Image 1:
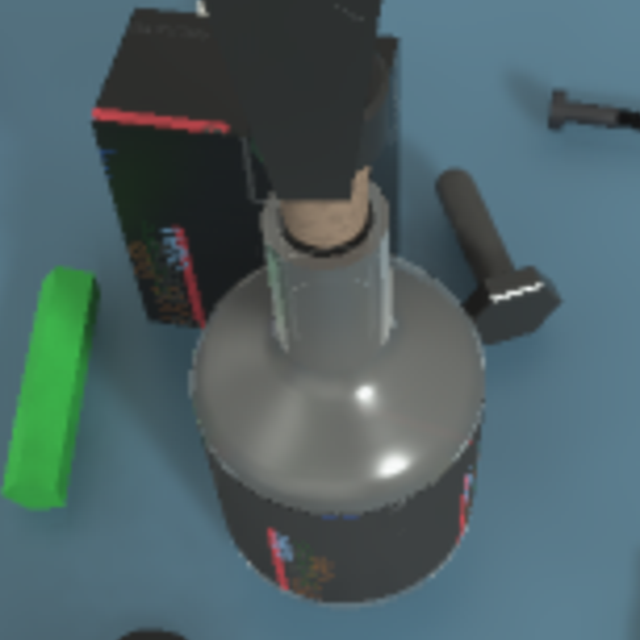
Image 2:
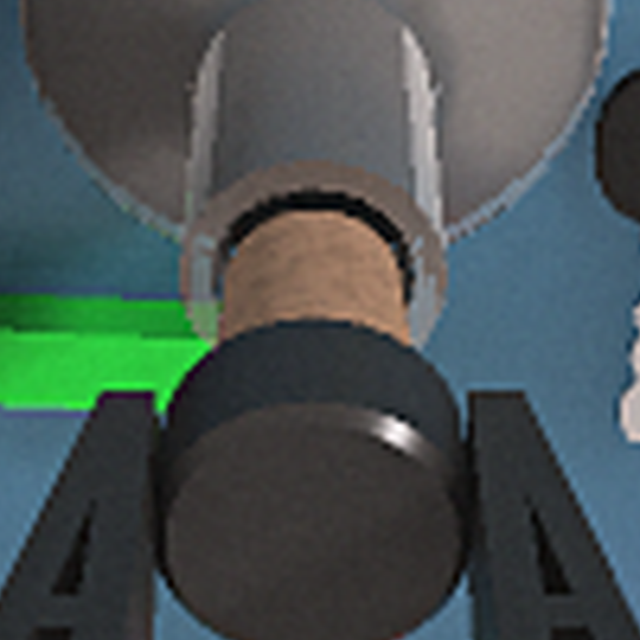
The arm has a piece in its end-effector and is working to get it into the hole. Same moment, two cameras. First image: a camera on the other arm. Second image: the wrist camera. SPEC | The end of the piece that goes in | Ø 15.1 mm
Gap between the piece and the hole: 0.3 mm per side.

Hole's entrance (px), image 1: (325, 217)
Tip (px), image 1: (325, 212)
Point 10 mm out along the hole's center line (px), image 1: (322, 180)
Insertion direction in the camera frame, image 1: [-0.02, 0.46, 0.89]
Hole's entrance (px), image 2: (313, 279)
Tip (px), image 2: (313, 287)
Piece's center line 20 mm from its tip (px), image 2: (312, 431)
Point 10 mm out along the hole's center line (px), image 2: (312, 347)
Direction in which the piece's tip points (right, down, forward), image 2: [0.00, -0.42, 0.91]
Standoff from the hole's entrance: 1.2 mm
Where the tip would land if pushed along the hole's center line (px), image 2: (313, 279)
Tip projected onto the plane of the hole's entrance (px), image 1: (325, 217)

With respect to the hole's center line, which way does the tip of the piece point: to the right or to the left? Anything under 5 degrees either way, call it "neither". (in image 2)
neither
